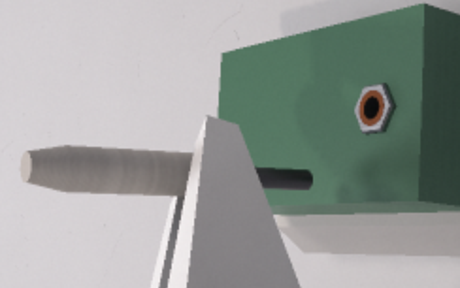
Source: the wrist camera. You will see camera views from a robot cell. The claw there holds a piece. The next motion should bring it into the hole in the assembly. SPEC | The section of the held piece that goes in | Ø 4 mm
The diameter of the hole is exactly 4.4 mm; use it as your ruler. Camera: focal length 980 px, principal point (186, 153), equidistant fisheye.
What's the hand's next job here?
Swing the piece's rear end 4 degrees toward the top of the picture and 2 degrees toward the viewer, pivoting on its tip. Move the piece 16 mm toward the top of the picture and 8 mm toward the viewer. Then guide it straight in.
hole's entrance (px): (371, 107)
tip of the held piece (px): (308, 180)
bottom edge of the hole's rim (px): (369, 119)
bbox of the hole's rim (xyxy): [363, 96, 379, 119]
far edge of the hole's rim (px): (363, 107)
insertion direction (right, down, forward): [0.84, 0.12, 0.53]
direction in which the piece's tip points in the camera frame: [0.87, 0.05, 0.50]
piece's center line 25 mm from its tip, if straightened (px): (200, 165)
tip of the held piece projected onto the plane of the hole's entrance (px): (330, 183)
